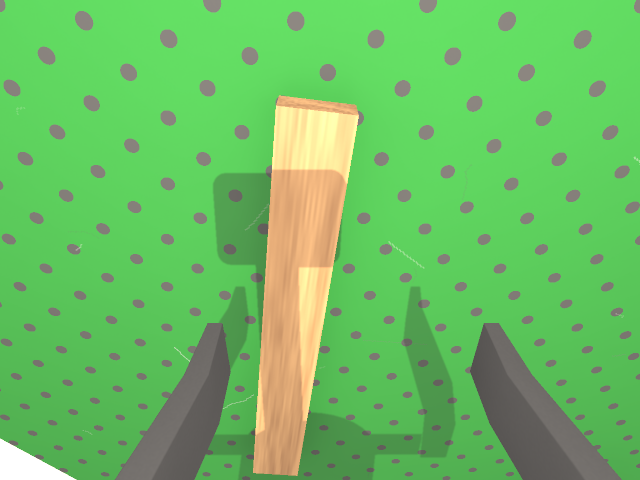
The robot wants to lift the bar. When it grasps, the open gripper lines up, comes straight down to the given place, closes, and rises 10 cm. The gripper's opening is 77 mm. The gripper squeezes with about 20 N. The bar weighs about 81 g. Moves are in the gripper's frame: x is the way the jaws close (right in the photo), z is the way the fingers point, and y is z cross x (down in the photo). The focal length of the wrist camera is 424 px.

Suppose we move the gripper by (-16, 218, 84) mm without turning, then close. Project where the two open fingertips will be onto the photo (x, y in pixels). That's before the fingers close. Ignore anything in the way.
(260, 464) and (362, 464)

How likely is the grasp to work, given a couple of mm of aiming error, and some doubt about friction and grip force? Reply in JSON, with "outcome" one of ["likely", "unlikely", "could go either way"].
{"outcome": "unlikely"}
